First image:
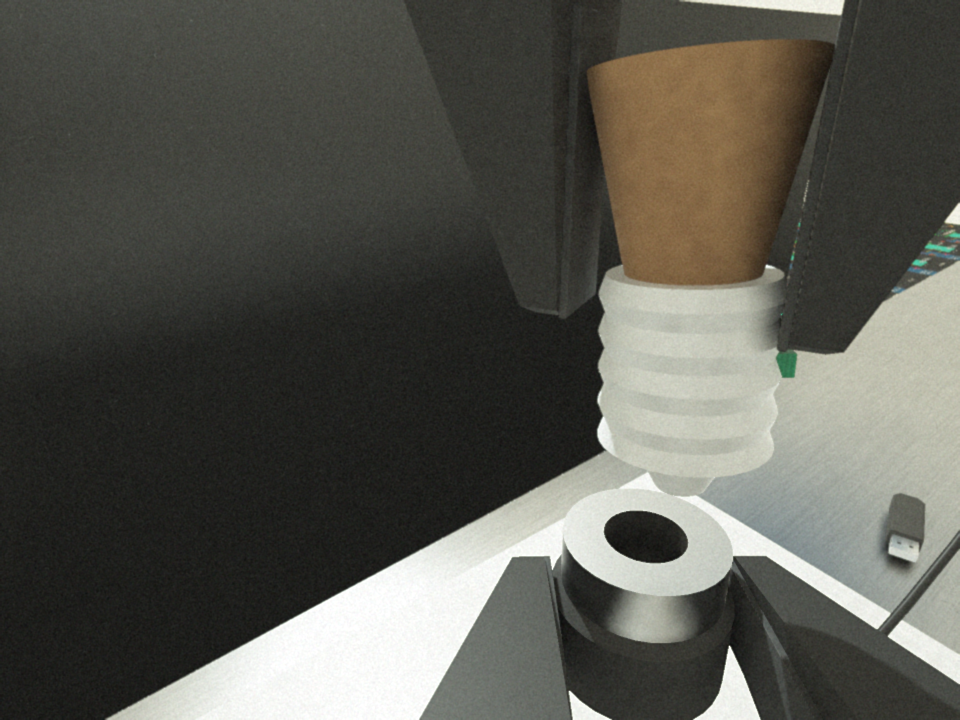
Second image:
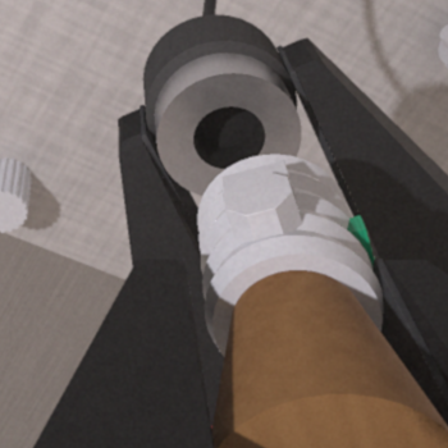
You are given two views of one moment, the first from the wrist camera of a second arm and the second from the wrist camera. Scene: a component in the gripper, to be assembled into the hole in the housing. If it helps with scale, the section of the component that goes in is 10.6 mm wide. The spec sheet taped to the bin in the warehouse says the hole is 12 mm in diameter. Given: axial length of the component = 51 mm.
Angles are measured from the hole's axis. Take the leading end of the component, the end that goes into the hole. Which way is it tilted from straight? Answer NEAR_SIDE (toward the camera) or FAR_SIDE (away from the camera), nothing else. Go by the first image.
NEAR_SIDE
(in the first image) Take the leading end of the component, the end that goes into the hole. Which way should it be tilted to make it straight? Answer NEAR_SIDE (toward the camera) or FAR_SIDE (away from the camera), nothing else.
FAR_SIDE
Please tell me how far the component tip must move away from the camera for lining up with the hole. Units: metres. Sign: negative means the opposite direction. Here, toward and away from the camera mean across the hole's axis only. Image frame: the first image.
0.003
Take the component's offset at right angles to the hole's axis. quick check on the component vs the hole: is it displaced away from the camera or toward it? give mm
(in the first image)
toward the camera, 3 mm
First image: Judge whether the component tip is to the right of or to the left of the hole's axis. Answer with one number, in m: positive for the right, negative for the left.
0.004
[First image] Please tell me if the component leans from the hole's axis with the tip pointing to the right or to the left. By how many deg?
3 degrees right
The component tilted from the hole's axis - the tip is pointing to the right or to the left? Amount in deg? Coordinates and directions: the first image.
3 degrees right
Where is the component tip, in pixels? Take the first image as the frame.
(679,483)
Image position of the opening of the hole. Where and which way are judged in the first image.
(645,535)
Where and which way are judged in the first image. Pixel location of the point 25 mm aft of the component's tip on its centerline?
(689,299)
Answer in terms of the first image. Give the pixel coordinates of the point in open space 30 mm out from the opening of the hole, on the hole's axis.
(665,343)
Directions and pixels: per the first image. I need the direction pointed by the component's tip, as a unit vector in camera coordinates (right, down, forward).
[0.05, 0.95, 0.31]
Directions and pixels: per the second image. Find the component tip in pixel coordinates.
(265,193)
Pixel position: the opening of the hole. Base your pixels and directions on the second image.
(229,138)
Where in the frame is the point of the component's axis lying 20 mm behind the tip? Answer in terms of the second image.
(285,278)
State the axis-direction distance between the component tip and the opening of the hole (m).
0.012
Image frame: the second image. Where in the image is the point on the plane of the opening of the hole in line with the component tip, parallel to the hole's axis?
(252,152)
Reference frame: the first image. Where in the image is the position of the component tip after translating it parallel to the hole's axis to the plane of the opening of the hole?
(670,554)
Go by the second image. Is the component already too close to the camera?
No
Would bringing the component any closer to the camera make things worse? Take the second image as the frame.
No
